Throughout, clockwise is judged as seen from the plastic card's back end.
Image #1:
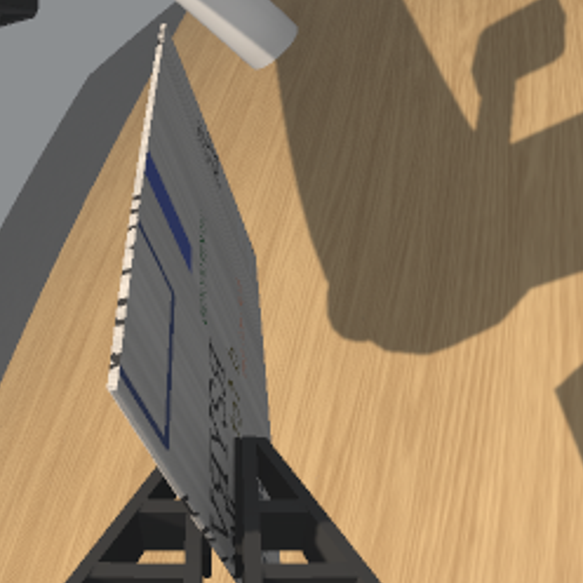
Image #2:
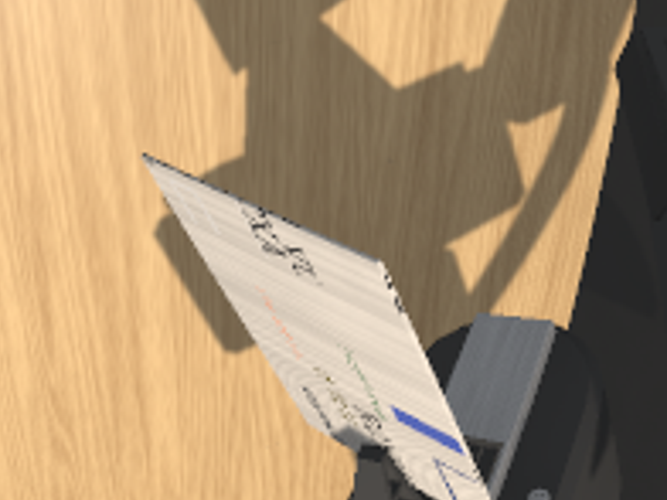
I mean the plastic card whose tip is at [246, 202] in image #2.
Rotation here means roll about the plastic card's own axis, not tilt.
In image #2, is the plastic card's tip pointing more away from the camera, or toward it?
Toward
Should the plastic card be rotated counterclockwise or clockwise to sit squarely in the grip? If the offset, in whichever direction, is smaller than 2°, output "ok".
Clockwise
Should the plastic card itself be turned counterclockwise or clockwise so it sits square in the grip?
Clockwise
